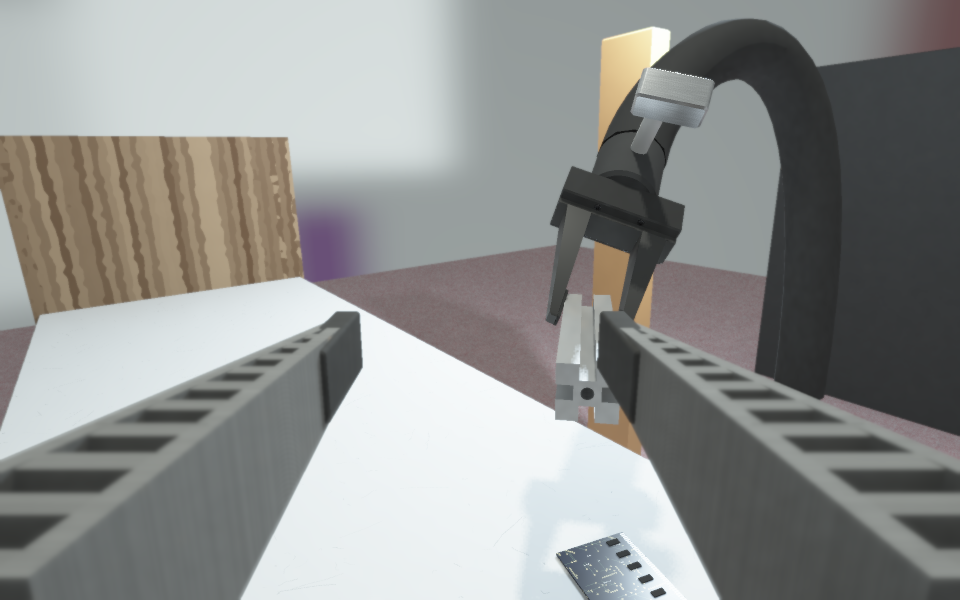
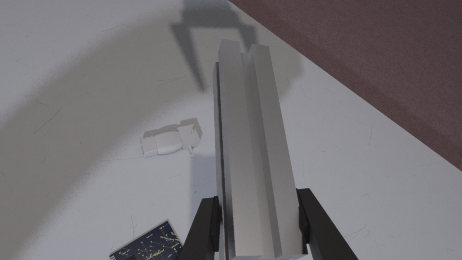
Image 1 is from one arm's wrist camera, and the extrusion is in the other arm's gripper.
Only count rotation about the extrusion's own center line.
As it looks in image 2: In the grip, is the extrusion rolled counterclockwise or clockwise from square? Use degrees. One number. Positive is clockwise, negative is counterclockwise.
+19.8

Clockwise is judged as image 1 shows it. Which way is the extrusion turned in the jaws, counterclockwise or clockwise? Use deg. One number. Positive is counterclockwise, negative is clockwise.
+19.8

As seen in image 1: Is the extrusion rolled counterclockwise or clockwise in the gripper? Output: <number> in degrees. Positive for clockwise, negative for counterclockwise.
-19.8

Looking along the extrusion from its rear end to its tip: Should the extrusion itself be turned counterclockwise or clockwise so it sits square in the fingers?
Counterclockwise
